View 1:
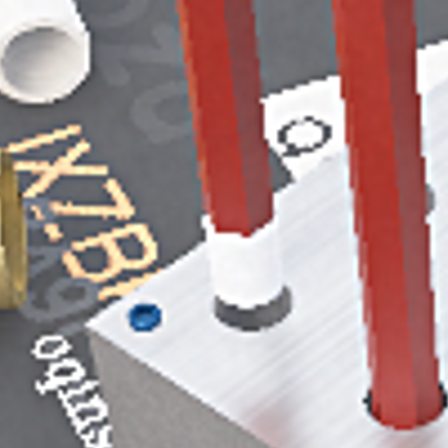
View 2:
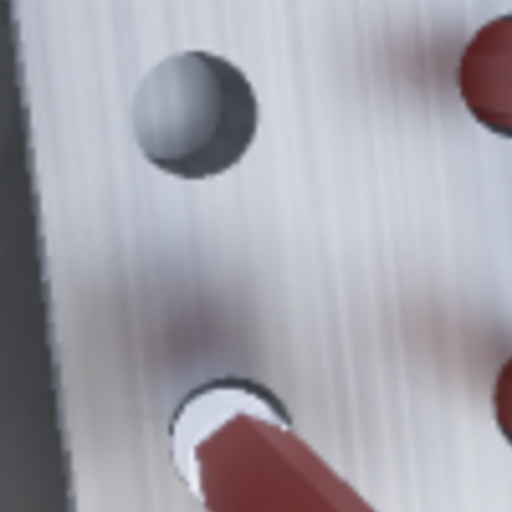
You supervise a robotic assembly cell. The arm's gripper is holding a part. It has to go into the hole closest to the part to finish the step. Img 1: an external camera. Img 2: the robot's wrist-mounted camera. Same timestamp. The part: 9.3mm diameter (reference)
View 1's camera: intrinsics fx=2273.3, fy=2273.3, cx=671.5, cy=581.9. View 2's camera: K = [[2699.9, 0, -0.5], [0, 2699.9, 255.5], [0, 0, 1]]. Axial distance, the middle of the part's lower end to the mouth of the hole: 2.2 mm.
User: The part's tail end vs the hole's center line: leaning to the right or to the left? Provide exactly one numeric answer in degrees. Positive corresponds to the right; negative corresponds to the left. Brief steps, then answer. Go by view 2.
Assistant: Leading end at [224, 441]
30 mm back along its center line: [280, 505]
If it were straight, that would be at [263, 504]
The difference has a component of 17.5 px to the right
At about 13.44 px/mm, that's 17.5 / 13.44 = 1.3 mm
Its tail end leans asin(1.3 / 30) = 2° that way, so its leading end points to the left
Answer: +2

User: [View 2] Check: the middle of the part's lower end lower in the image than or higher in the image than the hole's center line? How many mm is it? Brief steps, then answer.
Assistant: Leading end at [224, 441], hole at [231, 439]
Gap along the axis ≈ 2.2 mm
Pushed straight in, it lands at [222, 437]
Its miss has a component of 2.5 px toward the top of the picture
Scale that way ≈ 11.49 px/mm
Offset = 2.5 / 11.49 = 0.2 mm
Answer: 0.2 mm higher

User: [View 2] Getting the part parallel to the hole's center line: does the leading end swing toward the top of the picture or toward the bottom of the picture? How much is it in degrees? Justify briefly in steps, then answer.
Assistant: Leading end at [224, 441]
30 mm back along its center line: [280, 505]
If it were straight, that would be at [263, 504]
The difference has a component of 0.6 px toward the bottom of the picture
At about 13.29 px/mm, that's 0.6 / 13.29 = 0.0 mm
Its tail end leans asin(0.0 / 30) = 0° that way
Answer: 0°
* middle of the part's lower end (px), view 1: [248, 287]
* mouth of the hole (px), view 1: [253, 303]
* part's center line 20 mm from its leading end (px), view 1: [235, 173]
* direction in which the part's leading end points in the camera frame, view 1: [-0.06, 0.62, 0.78]
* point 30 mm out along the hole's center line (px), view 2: [270, 502]
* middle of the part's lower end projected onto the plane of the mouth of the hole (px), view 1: [250, 299]

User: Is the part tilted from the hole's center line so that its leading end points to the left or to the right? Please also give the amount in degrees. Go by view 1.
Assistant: 1° left
